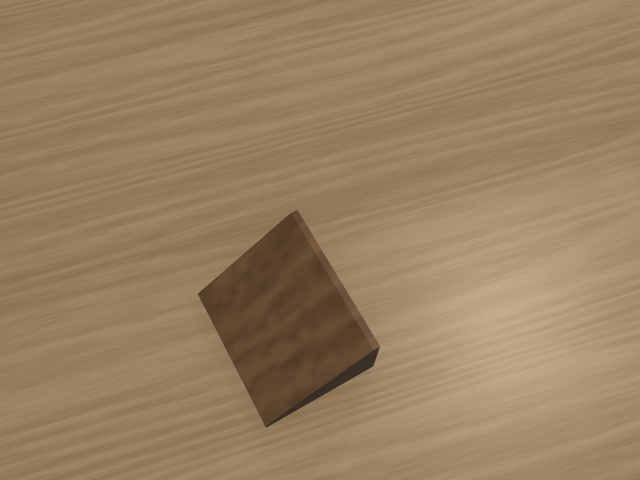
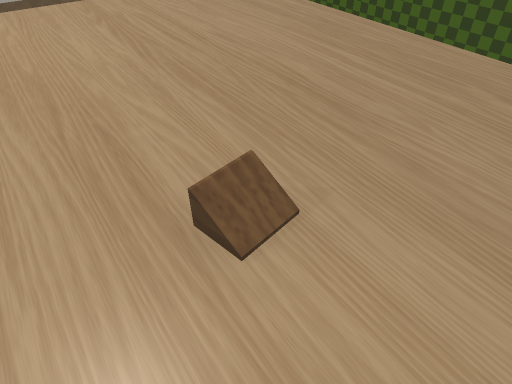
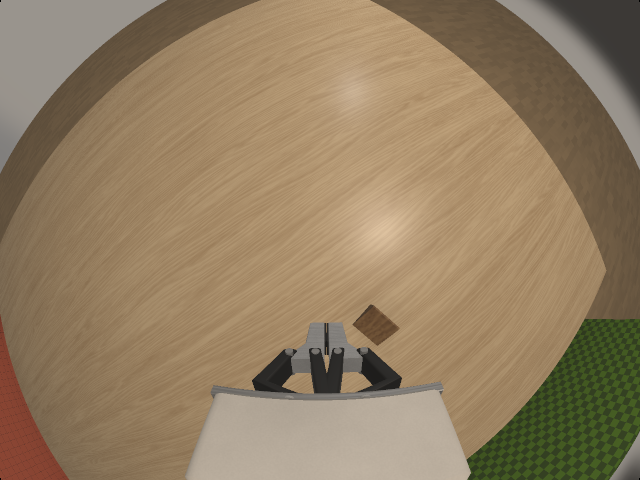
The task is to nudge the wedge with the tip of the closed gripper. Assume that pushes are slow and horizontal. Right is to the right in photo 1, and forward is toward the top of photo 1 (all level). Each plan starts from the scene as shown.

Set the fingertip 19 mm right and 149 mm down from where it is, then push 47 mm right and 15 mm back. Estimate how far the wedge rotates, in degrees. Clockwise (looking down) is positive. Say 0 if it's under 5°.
44

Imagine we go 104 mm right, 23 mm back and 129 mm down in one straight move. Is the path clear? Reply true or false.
true

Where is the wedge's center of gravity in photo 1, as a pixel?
(296, 314)

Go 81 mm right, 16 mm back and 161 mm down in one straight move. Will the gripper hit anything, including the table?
Yes

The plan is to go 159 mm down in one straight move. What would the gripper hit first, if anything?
The table

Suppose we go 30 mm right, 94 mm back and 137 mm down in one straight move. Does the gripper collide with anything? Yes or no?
No

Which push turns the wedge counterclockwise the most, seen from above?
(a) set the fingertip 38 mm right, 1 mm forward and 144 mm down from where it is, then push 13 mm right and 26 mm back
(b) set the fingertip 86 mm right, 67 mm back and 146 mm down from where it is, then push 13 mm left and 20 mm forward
(b)

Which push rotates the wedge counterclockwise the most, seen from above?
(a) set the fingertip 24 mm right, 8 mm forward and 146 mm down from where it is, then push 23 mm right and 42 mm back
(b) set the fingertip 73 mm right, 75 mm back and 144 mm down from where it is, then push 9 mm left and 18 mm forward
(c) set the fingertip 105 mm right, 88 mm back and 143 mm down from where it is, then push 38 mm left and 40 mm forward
(a)
